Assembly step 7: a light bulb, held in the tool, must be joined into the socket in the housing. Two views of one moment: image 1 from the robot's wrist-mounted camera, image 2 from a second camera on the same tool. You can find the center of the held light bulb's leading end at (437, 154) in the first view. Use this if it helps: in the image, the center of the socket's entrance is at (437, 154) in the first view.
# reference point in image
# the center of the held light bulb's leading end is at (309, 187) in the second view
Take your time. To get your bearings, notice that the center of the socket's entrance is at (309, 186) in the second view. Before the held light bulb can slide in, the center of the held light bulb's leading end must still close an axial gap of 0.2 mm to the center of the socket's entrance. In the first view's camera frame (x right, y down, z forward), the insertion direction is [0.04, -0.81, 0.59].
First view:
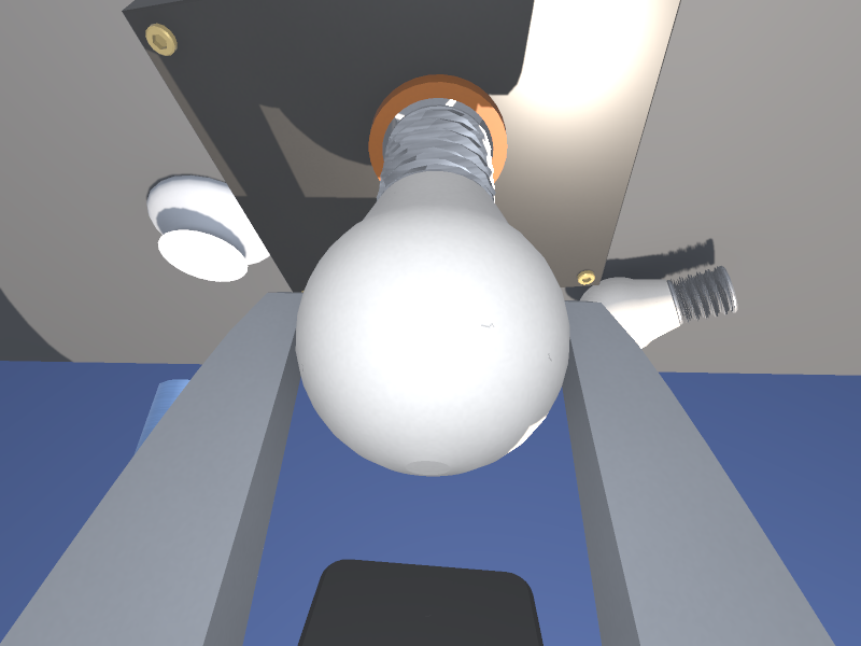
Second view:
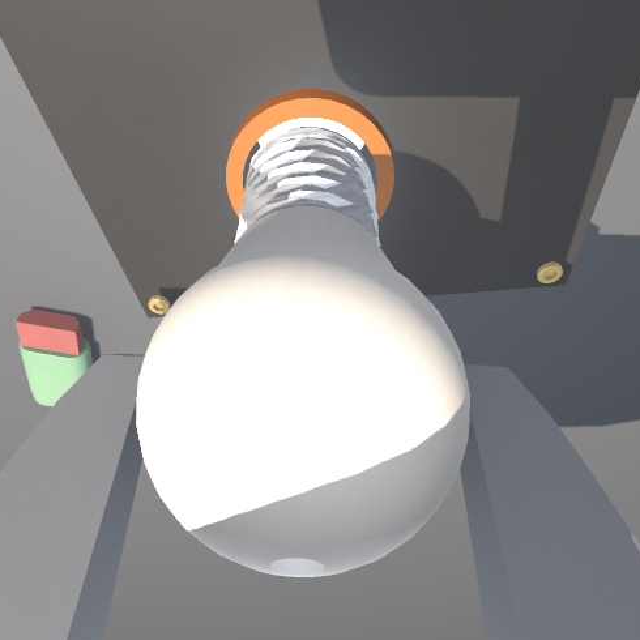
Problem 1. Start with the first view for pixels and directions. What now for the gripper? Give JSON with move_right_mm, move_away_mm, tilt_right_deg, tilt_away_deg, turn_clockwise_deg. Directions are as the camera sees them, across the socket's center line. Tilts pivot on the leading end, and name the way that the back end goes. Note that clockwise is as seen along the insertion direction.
{"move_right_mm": -0.1, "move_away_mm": 0.1, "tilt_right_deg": 0, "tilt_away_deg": 0, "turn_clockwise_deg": 0}
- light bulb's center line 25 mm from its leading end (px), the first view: (435, 222)
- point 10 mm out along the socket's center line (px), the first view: (436, 179)
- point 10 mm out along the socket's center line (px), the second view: (308, 216)
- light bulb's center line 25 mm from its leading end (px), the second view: (306, 269)
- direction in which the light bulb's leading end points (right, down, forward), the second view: [0.04, -0.81, 0.59]
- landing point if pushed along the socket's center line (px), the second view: (309, 186)
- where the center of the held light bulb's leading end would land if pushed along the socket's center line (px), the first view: (437, 154)
